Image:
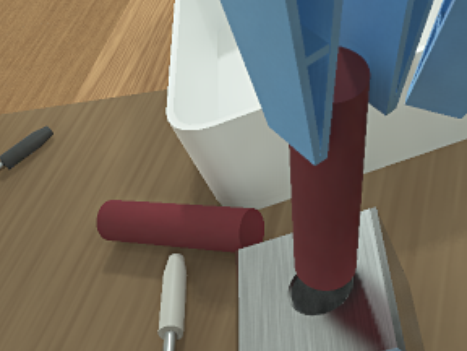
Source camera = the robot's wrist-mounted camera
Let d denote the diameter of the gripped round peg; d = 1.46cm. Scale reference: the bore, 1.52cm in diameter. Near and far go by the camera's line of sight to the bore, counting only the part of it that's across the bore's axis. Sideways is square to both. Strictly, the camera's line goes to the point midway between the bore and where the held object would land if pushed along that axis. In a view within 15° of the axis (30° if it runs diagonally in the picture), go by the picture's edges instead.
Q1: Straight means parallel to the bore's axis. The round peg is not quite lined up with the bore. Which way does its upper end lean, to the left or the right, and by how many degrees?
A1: To the right, 14.8°
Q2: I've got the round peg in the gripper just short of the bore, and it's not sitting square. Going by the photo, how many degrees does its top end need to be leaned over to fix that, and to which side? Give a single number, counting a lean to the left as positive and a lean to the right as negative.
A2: 14.8°
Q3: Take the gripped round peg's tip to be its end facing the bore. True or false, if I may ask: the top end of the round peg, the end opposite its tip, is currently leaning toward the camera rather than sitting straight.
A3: True
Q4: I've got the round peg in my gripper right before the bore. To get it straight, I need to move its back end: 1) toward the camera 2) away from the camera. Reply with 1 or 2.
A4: 2
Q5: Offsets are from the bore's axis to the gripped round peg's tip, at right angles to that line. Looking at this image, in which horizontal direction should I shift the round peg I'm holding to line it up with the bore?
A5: To the left.
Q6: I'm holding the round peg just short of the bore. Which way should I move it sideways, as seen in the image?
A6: Left.
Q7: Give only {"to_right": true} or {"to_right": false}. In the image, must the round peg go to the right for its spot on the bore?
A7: {"to_right": false}
